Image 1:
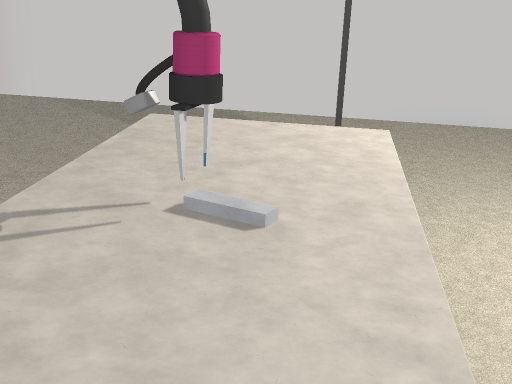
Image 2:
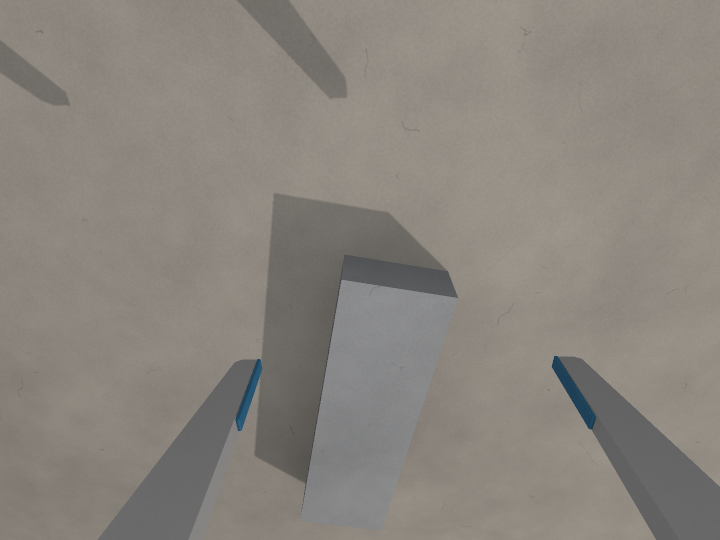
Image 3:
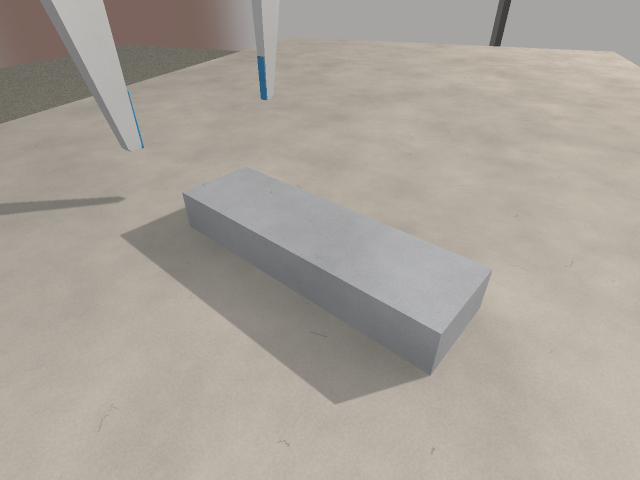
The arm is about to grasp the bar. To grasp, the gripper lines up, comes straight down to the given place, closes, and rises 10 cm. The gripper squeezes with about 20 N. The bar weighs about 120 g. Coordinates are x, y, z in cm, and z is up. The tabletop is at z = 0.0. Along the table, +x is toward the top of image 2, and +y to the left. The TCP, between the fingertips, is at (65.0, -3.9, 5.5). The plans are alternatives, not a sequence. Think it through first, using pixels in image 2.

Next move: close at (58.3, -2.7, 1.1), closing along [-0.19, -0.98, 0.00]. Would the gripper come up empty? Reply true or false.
Open fingertips: (275, 398) and (454, 426)
Their height above the table: 1.1 cm
Way in: clear.
The fingers overlap it by 1.0 cm from their tips.
Width at the pads: 4.2 cm
Once gripped, the pads press on it head-on.
Weight: about 120 g
Center of mass: (365, 411), 0.0 cm horizontally from the middle of where it's gripped
The pads can hold that.
Answer: false

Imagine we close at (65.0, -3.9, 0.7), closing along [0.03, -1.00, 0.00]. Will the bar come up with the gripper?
Open fingertips: (289, 284) and (503, 281)
Their height above the table: 0.7 cm
Way in: clear.
The fingers overlap it by 1.4 cm from their tips.
Width at the pads: 4.4 cm
Once gripped, the pads press on it about 5° from head-on.
Weight: about 120 g
Center of mass: (365, 411), 6.9 cm horizontally from the middle of where it's gripped
The pads can hold that.
Answer: Yes

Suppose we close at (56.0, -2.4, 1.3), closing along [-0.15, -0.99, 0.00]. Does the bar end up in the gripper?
Open fingertips: (272, 439) and (445, 459)
Their height above the table: 1.3 cm
Way in: clear.
The fingers overlap it by 0.8 cm from their tips.
Width at the pads: 4.2 cm
Once gripped, the pads press on it head-on.
Weight: about 120 g
Center of mass: (365, 411), 2.4 cm horizontally from the middle of where it's gripped
The pads can hold that.
Answer: Yes.

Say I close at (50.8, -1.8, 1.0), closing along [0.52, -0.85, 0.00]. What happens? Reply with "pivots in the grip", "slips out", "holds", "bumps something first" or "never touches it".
Open fingertips: (286, 530) and (417, 482)
Their height above the table: 1.0 cm
Way in: clear.
The fingers overlap it by 1.1 cm from their tips.
They meet a corner or a slope.
That's too steep for friction to hold.
Answer: slips out
